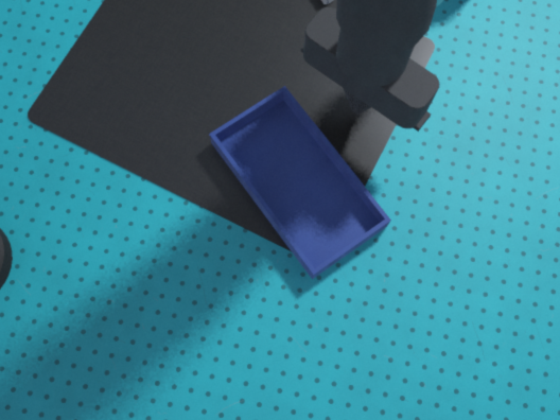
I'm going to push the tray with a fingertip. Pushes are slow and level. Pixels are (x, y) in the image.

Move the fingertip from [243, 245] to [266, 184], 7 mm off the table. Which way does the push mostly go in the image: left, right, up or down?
up

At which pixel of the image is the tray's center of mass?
[298, 181]

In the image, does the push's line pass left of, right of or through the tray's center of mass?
Left of it

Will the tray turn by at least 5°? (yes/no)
yes
